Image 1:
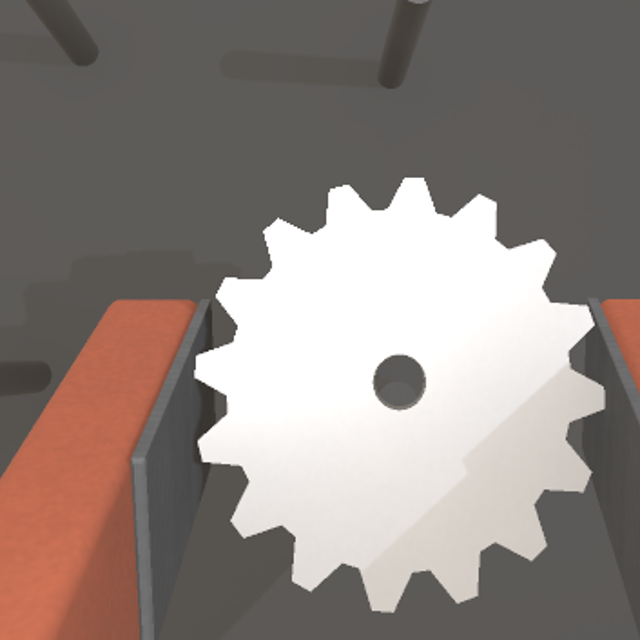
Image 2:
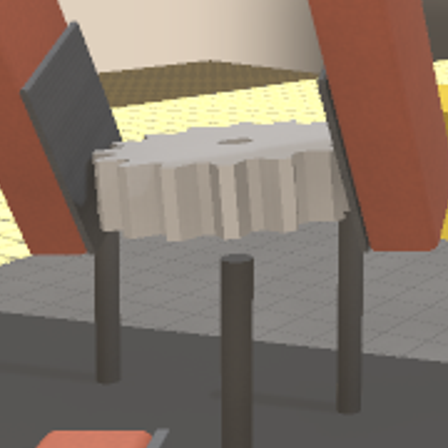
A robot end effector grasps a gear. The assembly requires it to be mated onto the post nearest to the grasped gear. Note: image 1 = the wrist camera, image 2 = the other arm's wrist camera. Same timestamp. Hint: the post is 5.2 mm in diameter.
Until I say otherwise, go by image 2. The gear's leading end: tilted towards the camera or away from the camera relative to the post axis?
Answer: towards
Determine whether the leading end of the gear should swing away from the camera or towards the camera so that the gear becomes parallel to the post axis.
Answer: away
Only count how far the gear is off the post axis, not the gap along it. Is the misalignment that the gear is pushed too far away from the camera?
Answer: Yes
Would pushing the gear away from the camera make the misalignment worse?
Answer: Yes
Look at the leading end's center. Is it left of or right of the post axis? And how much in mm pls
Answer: 1 mm right
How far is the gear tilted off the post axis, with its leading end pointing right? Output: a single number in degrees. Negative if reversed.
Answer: +5
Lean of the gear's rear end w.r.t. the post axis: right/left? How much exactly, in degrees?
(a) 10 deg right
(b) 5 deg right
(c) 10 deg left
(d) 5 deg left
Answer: d
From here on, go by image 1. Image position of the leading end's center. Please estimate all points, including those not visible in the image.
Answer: [399, 380]
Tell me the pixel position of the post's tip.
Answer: [397, 403]
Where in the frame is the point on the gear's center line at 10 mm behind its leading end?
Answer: [399, 381]
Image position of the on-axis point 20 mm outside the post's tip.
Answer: [413, 410]
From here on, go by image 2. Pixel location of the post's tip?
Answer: [236, 257]
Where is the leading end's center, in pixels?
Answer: [240, 207]
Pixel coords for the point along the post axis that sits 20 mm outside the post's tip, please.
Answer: [236, 136]
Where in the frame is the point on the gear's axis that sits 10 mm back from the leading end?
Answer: [235, 147]
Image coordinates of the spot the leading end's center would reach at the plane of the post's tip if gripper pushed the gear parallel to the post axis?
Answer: [240, 253]
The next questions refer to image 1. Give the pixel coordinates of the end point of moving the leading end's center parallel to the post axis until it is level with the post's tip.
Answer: [394, 379]
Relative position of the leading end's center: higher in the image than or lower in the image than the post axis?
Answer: higher
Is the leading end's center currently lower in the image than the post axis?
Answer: no
